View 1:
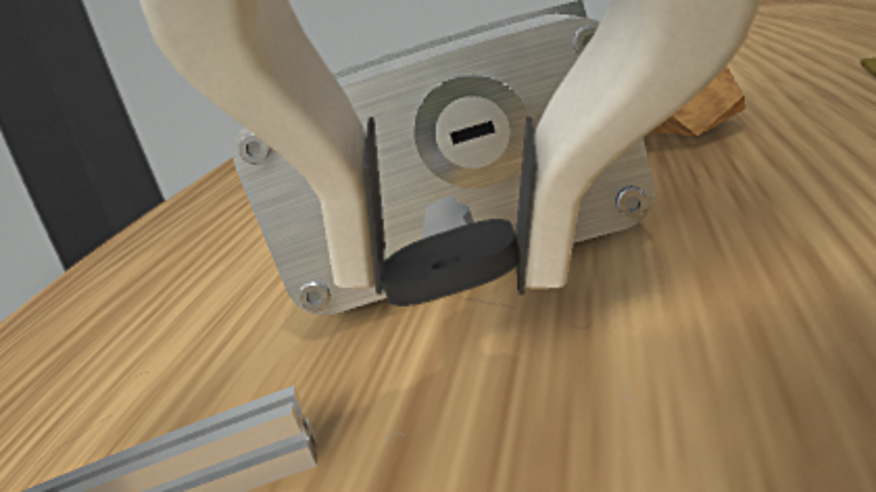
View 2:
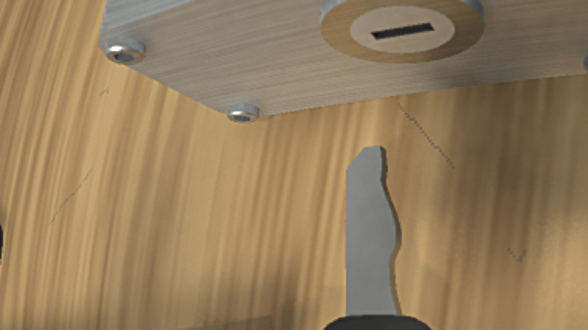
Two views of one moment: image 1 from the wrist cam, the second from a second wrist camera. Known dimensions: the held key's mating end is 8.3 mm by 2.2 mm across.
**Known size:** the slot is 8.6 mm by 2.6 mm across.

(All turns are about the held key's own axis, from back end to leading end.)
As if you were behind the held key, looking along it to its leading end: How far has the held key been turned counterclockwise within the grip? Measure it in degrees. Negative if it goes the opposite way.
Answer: 18.5

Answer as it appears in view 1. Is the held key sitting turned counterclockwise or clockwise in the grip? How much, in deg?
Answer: 18.5° counterclockwise
